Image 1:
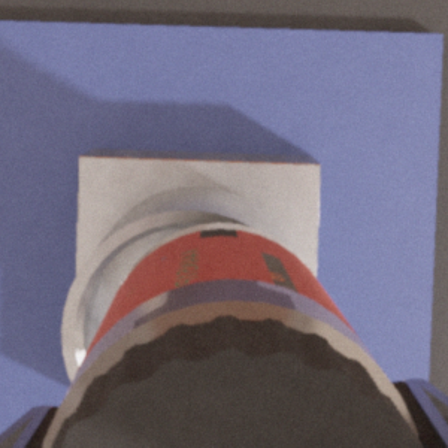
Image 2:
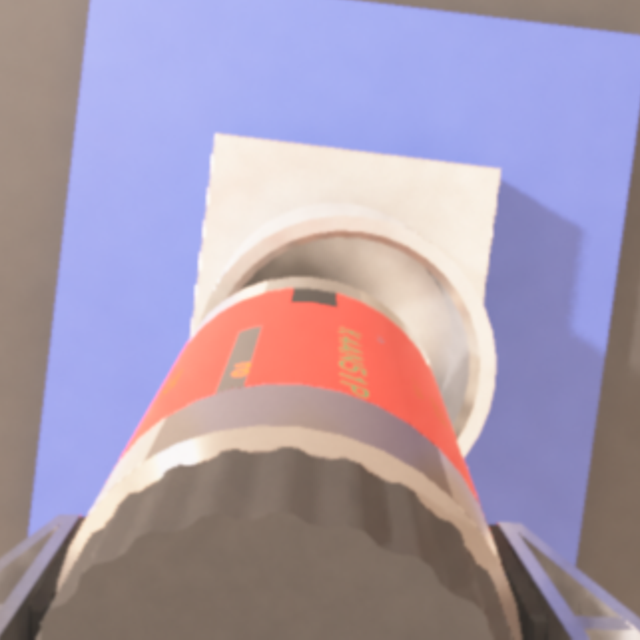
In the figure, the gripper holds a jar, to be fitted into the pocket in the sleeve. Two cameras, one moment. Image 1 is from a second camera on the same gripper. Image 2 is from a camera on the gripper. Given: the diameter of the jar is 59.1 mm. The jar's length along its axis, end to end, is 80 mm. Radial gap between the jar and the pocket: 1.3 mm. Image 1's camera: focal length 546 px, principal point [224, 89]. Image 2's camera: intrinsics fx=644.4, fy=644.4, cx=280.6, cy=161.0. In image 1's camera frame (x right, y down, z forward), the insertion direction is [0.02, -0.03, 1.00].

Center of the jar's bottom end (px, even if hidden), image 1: [219, 332]
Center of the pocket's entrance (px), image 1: [188, 336]
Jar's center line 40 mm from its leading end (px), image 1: [226, 412]
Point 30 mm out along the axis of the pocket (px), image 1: [177, 398]
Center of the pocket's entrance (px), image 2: [343, 366]
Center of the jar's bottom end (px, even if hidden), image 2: [303, 401]
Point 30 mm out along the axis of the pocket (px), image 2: [356, 418]
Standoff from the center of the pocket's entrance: 10 mm
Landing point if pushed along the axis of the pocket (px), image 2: [303, 385]
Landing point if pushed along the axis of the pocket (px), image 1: [220, 316]

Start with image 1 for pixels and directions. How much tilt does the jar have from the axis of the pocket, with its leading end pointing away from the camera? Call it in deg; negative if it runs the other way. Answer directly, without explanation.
5.1

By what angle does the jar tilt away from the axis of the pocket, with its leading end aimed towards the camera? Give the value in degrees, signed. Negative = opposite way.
-5.1

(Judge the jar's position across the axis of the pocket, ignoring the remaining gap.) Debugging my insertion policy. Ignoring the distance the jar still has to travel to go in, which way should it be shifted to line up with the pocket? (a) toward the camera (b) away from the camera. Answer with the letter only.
b

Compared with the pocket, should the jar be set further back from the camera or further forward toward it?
Further back

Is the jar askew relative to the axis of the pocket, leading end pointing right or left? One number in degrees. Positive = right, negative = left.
-2.6

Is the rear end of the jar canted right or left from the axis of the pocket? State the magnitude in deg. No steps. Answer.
Right, 2.6°

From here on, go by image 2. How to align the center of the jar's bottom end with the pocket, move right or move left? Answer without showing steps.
Right

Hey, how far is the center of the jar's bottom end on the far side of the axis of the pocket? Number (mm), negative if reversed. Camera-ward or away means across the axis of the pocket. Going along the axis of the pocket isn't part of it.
3

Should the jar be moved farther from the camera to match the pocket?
No
